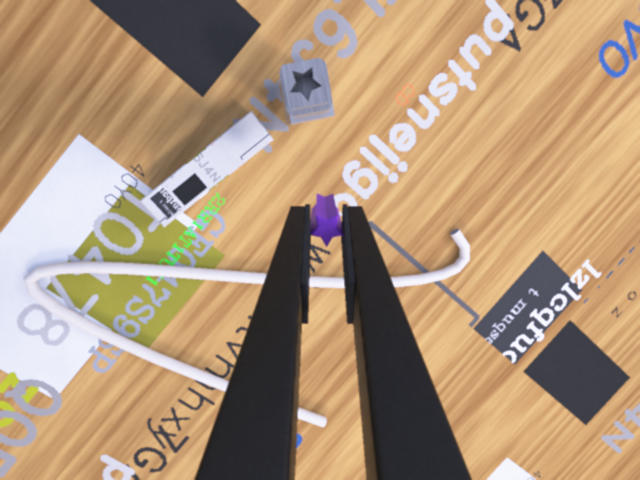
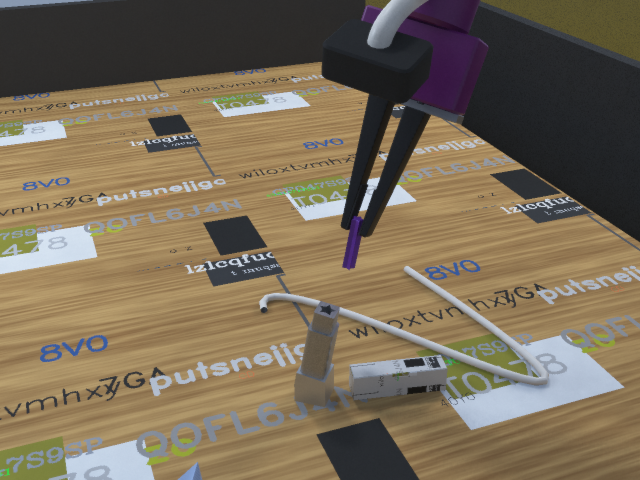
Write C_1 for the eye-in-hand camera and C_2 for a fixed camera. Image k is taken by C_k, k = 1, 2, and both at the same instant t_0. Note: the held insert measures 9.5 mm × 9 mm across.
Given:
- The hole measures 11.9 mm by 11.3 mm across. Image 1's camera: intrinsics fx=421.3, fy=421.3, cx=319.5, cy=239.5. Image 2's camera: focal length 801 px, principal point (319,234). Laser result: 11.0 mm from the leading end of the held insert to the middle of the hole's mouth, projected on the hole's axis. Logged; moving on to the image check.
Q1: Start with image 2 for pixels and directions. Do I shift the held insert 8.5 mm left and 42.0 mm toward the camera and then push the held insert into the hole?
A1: No. Roll the held insert 10° counterclockwise, as seen from its tail end. Then make that move, and slide it straight in.

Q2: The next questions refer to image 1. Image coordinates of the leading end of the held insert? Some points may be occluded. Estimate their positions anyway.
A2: (324,204)

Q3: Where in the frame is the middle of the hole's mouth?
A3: (304,83)

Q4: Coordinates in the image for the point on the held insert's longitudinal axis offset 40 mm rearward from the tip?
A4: (326,228)

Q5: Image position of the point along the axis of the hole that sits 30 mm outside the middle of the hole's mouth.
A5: (301,72)

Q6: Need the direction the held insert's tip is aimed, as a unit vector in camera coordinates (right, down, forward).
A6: [0.00, -0.25, 0.97]

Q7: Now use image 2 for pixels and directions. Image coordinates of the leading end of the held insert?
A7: (348,266)

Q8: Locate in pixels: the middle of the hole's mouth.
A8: (327,309)

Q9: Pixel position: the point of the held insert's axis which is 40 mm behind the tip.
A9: (357,220)

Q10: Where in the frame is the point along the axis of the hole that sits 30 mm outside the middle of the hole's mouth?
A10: (334,274)

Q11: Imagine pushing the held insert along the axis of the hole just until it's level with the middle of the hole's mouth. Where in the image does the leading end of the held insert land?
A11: (345,279)

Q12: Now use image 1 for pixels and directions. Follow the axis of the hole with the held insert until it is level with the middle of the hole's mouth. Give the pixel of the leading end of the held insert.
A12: (324,199)

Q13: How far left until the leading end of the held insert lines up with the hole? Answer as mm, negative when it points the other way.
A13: 7.2
